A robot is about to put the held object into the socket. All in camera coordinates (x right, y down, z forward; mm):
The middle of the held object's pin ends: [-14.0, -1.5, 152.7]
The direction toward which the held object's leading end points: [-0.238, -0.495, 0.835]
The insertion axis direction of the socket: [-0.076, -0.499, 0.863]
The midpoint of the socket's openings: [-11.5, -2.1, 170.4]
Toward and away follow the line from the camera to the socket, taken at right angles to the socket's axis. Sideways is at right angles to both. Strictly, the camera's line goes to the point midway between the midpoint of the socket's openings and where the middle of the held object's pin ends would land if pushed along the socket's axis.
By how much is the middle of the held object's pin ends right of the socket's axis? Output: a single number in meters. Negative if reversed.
-0.004
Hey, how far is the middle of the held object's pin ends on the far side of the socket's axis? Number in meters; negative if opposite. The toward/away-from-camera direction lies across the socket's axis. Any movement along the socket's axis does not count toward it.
-0.008
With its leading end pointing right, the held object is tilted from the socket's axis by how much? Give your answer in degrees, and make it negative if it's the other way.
-9
